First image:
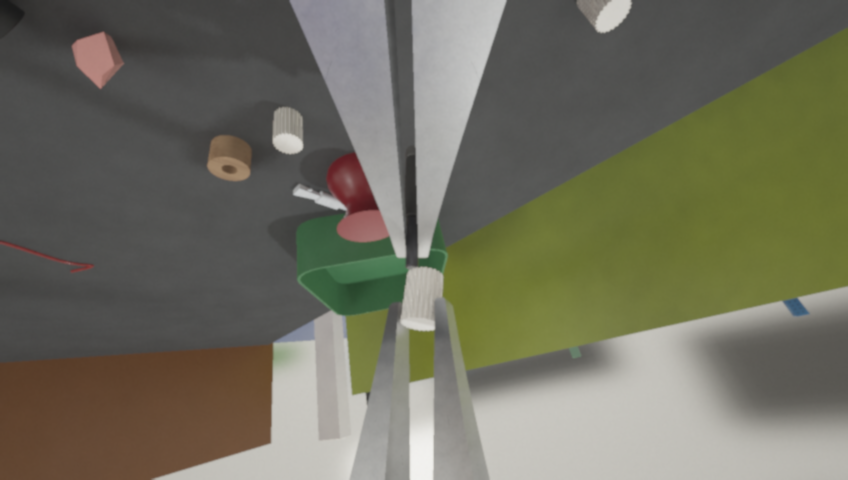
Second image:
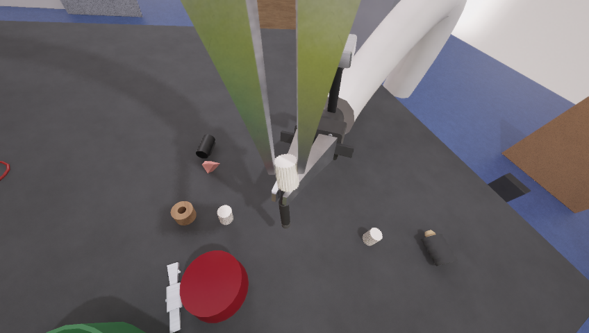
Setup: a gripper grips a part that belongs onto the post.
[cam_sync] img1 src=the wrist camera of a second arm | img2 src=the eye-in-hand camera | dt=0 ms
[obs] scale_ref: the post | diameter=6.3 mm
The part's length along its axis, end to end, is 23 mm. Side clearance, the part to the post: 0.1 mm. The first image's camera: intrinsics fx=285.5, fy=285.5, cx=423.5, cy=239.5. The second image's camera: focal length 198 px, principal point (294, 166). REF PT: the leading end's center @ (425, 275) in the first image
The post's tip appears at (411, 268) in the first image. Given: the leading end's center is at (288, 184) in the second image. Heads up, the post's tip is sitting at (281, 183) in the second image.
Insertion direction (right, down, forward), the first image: [0.00, -0.89, 0.45]
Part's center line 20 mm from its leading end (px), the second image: (286, 164)
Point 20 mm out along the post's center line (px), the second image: (279, 167)
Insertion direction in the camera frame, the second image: [0.02, 0.67, 0.74]
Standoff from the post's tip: 0.35 cm
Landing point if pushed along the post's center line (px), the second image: (288, 186)
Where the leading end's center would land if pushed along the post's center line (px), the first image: (425, 268)
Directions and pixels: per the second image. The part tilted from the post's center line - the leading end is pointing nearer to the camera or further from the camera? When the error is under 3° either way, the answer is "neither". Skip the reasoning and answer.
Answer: Nearer
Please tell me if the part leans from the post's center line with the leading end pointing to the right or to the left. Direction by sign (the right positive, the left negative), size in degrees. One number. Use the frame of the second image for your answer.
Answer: +1.8
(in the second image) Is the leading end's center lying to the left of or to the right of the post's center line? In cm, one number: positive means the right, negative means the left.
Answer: +0.53
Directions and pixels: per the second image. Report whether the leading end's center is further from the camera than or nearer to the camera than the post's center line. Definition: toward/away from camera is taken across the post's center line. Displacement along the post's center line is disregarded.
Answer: Nearer
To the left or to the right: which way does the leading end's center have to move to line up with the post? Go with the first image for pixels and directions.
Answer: Left
